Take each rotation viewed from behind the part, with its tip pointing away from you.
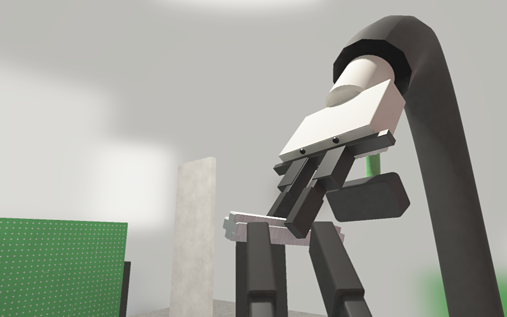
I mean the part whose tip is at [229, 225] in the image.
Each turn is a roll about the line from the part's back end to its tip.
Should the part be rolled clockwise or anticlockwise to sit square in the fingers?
Clockwise
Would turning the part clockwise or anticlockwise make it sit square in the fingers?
Clockwise
